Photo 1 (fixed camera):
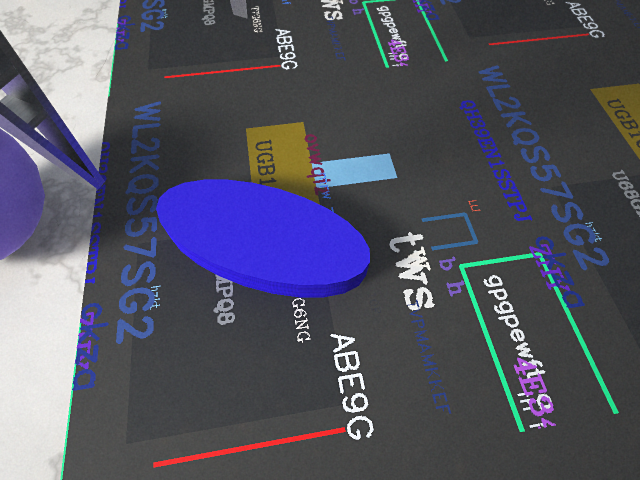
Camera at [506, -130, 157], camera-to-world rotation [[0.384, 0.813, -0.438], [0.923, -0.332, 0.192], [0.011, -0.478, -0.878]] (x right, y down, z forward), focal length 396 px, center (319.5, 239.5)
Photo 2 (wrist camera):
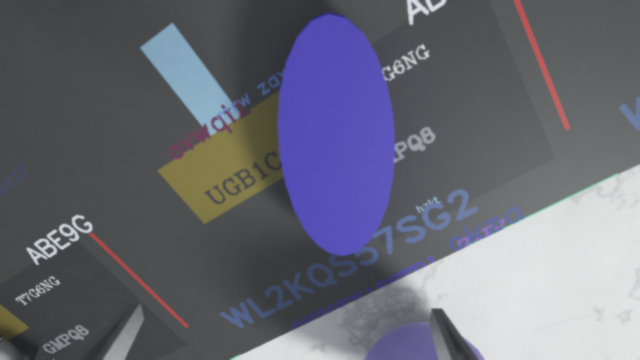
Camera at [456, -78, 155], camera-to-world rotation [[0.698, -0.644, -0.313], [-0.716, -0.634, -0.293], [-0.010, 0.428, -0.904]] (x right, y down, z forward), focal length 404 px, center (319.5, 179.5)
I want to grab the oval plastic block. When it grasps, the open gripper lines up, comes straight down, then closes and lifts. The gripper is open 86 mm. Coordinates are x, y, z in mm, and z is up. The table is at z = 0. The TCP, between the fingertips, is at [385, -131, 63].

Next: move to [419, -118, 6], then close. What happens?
It's held firmly, and lifts cleanly.

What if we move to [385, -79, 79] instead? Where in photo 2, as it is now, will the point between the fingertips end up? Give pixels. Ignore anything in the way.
[109, 242]

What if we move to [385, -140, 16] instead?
[312, 242]

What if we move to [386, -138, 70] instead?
[303, 341]

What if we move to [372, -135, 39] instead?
[274, 290]

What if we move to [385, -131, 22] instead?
[294, 237]
